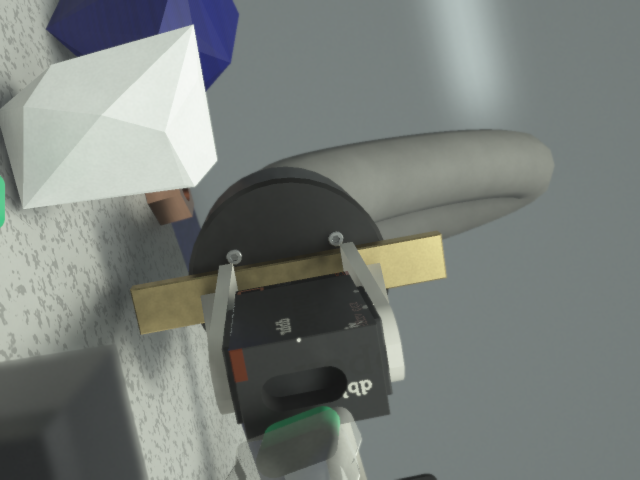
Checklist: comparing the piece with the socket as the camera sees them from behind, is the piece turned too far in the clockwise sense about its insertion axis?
No

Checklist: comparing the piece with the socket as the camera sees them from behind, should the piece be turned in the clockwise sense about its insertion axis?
Yes

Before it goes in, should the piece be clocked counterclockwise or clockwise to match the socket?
clockwise

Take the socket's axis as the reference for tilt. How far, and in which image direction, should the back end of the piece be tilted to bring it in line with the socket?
10° to the right

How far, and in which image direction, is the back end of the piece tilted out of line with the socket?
10° to the left

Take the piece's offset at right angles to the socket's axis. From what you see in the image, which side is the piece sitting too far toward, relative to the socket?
The left

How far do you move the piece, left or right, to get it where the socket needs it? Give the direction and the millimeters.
1.7 mm right

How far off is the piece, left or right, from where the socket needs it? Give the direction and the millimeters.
1.7 mm left

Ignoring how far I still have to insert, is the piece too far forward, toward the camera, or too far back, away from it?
It's too far back.

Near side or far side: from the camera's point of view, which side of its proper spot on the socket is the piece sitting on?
Far side

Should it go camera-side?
Yes.
